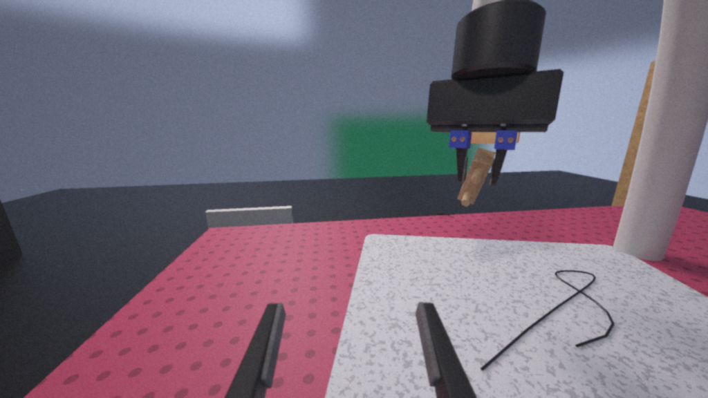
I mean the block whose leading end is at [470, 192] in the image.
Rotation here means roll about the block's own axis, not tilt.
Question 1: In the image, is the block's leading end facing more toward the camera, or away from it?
Toward
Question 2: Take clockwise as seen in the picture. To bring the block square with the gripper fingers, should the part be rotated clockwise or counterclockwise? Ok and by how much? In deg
Counterclockwise, 16°
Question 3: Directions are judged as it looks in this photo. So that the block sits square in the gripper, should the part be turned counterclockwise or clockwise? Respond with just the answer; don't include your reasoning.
Counterclockwise
